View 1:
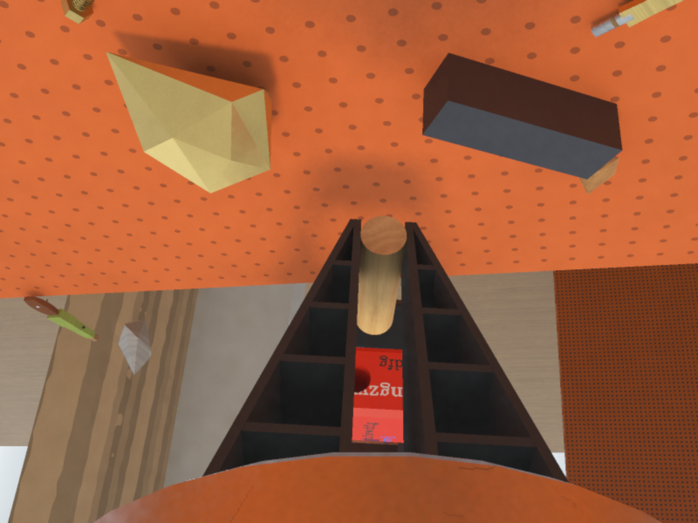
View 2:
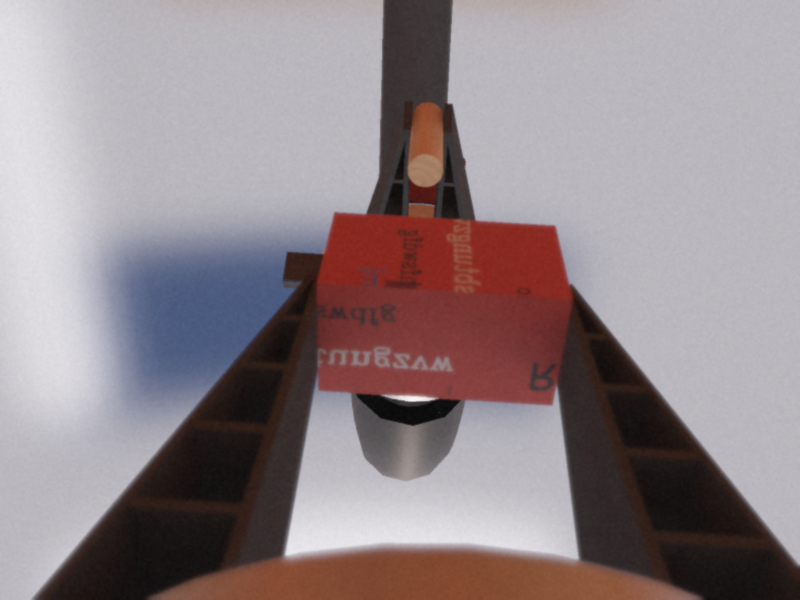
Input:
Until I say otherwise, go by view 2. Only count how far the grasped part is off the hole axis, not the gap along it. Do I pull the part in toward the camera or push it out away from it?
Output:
Pull it in toward the camera, 5 mm.
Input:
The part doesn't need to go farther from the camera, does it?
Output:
No, it doesn't.
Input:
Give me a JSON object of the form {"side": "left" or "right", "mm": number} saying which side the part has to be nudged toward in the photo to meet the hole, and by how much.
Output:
{"side": "right", "mm": 4}
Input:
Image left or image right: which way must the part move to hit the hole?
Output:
Image right
